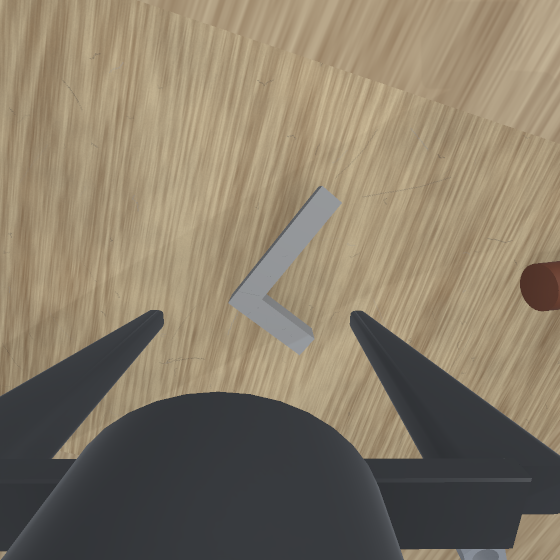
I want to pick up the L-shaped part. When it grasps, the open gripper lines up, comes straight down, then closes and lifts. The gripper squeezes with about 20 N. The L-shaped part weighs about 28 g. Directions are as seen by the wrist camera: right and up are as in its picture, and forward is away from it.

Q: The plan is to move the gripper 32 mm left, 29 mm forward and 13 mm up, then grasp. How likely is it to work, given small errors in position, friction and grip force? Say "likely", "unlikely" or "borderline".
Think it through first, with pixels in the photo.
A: Open fingertips: (130, 291) and (289, 292)
Their height above the table: 6 mm
Way in: clear.
The fingers overlap it by 11 mm from their tips.
Width at the pads: 24 mm
Once gripped, the pads press on it about 20° from head-on.
Weight: about 28 g
Center of mass: (282, 276), 22 mm horizontally from the middle of where it's gripped
The pads can hold that.
Answer: likely

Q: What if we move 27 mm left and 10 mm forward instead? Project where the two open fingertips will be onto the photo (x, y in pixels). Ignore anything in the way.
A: (123, 316) and (300, 316)

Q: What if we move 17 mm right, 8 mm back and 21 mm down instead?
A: (191, 359) and (386, 360)

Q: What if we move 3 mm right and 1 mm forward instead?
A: (169, 317) and (354, 318)

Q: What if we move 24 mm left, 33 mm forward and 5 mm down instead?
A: (145, 319) and (301, 319)

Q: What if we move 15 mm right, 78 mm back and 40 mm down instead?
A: (117, 485) and (458, 484)

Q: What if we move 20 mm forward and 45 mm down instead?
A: (175, 388) and (342, 389)

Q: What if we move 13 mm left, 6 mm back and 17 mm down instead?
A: (135, 351) and (328, 351)
